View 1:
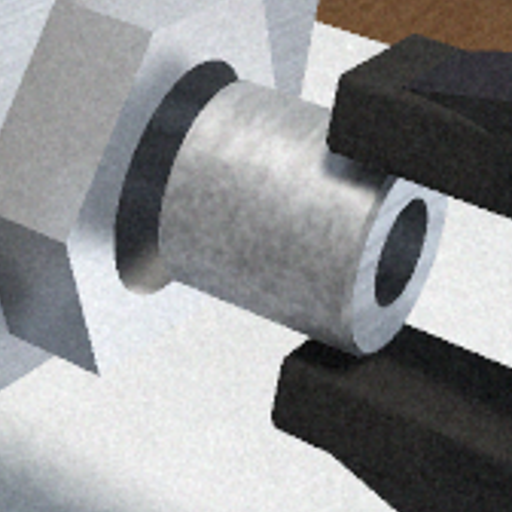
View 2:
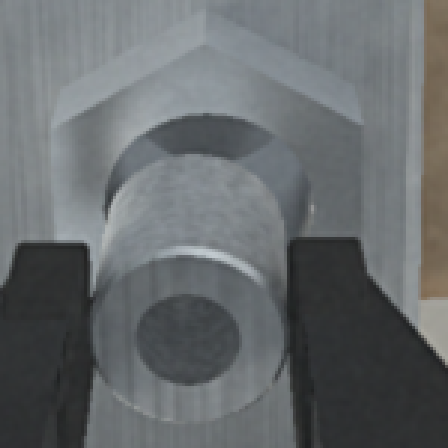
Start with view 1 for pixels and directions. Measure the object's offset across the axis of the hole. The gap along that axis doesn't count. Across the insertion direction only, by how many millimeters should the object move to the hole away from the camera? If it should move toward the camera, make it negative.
+1.2 mm
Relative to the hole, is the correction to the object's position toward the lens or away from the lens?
Away from the lens
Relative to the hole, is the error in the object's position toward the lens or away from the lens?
Toward the lens
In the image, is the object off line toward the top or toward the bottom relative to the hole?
Toward the top
